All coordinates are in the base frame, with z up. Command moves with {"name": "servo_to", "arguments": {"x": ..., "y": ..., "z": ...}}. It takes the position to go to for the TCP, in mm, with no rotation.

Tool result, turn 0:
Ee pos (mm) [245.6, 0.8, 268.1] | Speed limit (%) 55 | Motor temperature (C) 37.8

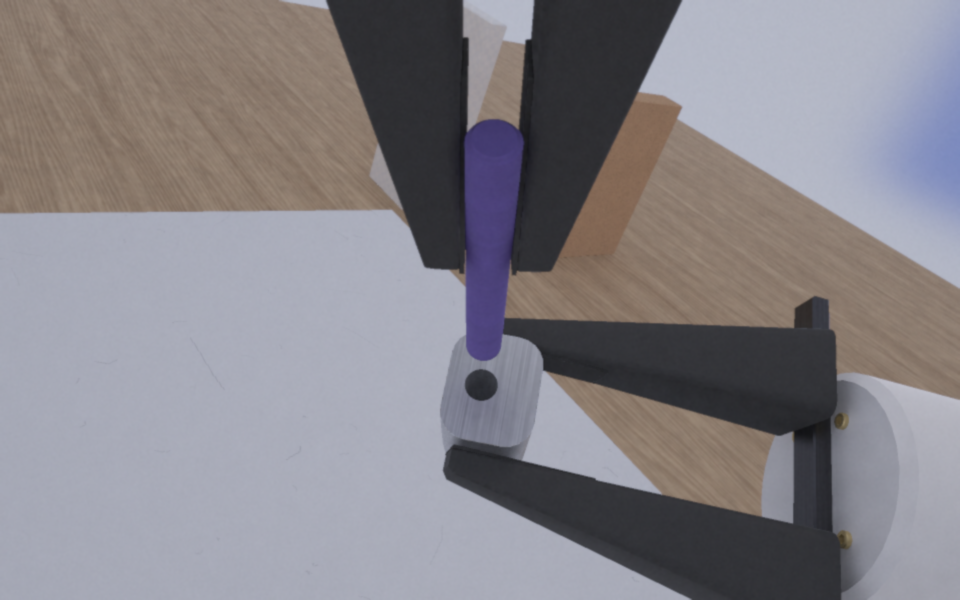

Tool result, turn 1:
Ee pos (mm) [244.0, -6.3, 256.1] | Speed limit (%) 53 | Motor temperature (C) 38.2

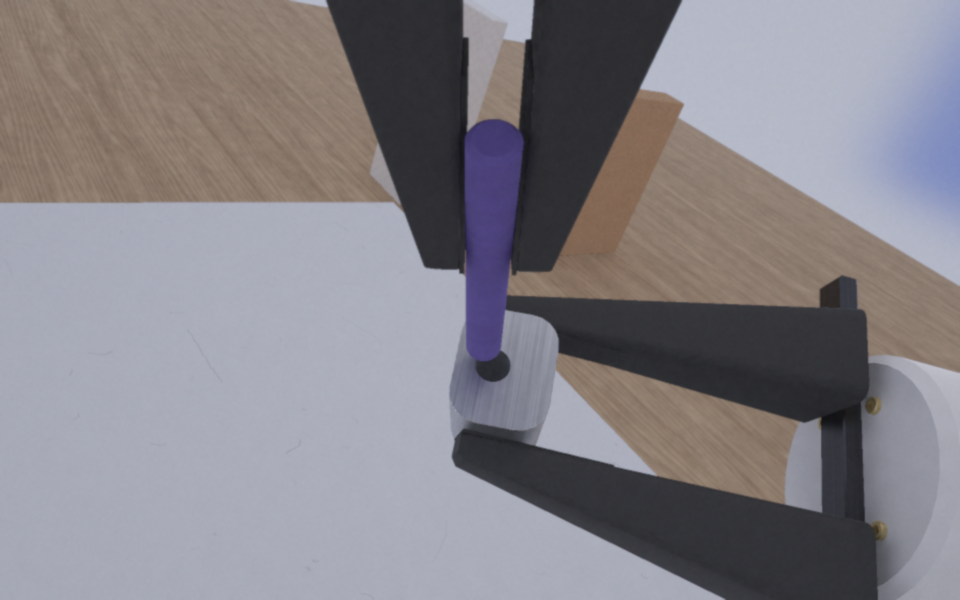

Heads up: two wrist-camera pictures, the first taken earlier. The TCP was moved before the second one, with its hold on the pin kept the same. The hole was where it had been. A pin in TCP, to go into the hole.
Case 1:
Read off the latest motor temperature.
38.2 C

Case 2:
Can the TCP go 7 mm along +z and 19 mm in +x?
{"name": "servo_to", "arguments": {"x": 263.0, "y": -6.3, "z": 263.1}}
